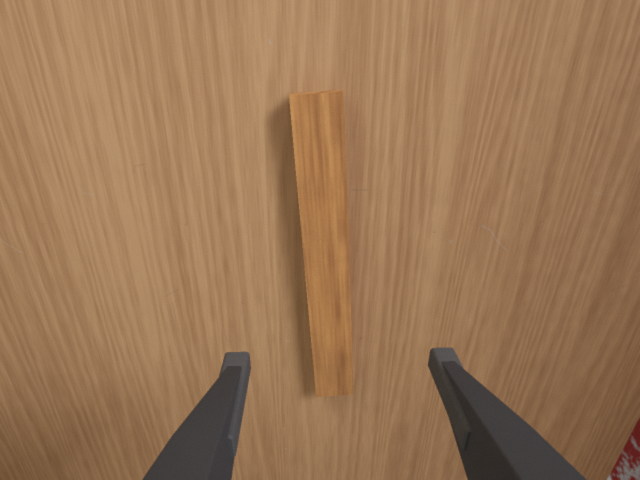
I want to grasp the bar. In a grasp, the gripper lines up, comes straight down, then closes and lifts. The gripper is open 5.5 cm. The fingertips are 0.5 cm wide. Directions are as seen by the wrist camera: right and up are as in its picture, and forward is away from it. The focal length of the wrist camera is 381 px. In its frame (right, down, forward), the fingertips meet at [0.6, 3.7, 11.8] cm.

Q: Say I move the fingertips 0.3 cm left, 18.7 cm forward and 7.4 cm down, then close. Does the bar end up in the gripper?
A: Yes.

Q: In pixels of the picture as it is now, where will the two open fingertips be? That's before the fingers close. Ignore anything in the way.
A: [289, 379] and [358, 377]

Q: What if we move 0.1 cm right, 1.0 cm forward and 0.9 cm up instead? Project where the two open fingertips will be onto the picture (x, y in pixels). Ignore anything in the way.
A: [258, 324] and [422, 321]

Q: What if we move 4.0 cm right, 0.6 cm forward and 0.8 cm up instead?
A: [378, 330] and [546, 327]

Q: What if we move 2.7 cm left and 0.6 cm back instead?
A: [152, 367] and [342, 363]

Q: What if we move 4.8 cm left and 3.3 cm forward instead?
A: [144, 334] and [284, 331]
